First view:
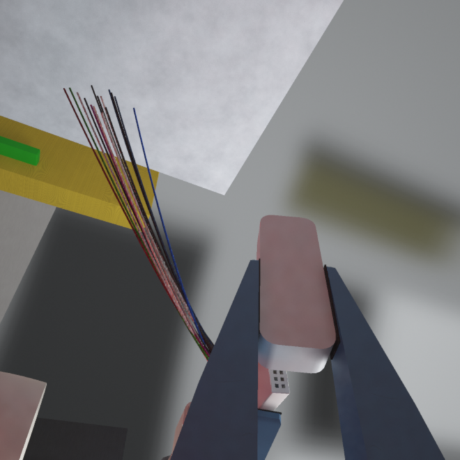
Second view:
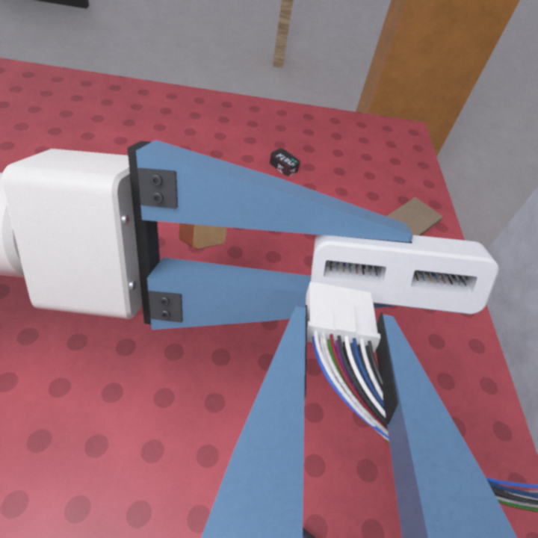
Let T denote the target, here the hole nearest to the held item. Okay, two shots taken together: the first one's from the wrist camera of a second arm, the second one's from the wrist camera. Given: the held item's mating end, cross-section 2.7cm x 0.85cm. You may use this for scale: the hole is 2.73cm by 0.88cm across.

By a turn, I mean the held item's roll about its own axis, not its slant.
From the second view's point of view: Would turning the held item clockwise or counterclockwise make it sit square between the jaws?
counterclockwise

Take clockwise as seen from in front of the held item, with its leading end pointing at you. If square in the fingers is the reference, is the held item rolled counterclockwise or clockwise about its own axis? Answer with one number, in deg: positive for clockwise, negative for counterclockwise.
-6
